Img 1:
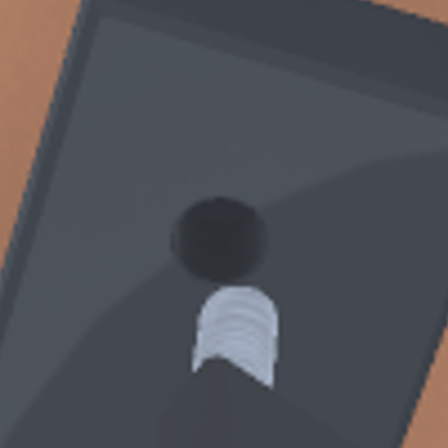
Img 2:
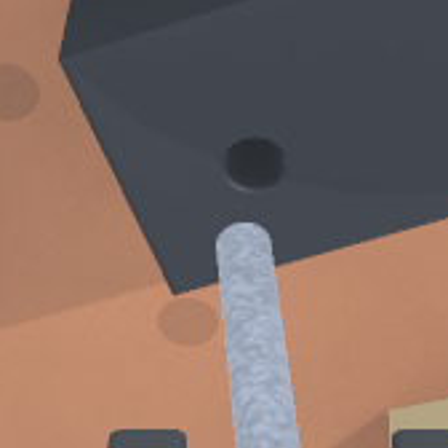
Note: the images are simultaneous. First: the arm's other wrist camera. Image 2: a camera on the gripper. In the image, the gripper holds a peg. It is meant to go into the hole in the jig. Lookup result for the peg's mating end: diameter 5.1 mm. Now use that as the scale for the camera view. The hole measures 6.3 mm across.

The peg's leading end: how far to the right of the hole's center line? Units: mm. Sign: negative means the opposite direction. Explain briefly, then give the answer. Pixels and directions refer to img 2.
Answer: Tip at (243, 244), hole at (254, 165)
Gap along the axis ≈ 14.7 mm
Pushed straight in, it lands at (246, 156)
Its miss has a component of 9.0 px to the left
Scale that way ≈ 9.95 px/mm
Offset = 9.0 / 9.95 = 0.9 mm
Answer: -0.9
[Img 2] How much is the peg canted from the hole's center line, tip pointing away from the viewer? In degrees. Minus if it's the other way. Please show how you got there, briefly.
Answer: If it were straight, the peg would be seen about 37° from end-on
It's seen about 37° from end-on
Its rear end leans 37 - 37 = 0°
Answer: 0
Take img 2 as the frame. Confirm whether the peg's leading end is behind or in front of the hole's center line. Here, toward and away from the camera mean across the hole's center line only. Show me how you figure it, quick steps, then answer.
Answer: Img 2: tip at (243, 244), hole at (254, 165)
Img 1: tip at (239, 320), hole at (219, 241)
Let g be the gap along the axis, d the offset away from img 2's camera, and s the offset to the right in img 2
s ≈ -0.9 mm
In img 2 it looks 7.4 mm out along the axis: 0.56 g + 0.83 d = 7.4
In img 1 it looks 5.1 mm out along the axis: 0.35 g - 0.56 d + 0.75 s = 5.1
Solving: g = 14.8 mm, d = -1.1 mm
Answer: in front
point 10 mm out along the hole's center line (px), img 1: (218, 294)
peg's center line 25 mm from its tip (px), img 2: (265, 429)
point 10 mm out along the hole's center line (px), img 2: (253, 224)
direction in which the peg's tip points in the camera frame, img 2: [-0.08, -0.53, 0.84]
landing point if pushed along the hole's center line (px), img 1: (240, 241)
